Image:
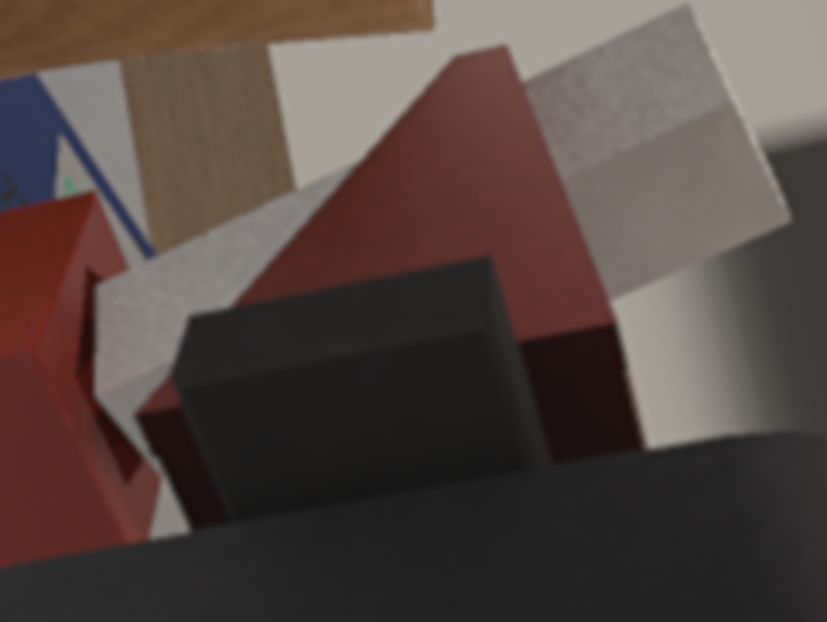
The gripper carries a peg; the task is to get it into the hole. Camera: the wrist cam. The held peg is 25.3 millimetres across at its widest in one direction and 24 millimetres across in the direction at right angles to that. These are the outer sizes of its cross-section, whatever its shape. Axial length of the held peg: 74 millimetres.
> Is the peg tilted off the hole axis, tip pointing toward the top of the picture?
No
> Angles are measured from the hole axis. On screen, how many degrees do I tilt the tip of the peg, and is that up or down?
11°, up
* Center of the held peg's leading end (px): (152, 385)
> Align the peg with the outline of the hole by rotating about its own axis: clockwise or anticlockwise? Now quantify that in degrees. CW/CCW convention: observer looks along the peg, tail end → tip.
0°
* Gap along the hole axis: 5.0 mm
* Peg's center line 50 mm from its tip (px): (540, 206)
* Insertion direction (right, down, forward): [-0.97, 0.23, 0.07]
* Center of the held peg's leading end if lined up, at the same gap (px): (159, 364)
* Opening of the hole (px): (119, 373)
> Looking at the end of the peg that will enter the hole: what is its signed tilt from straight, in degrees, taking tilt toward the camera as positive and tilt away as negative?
-8°
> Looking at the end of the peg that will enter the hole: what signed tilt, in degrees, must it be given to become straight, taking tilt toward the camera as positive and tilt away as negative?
8°
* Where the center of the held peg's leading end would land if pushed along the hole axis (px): (111, 395)
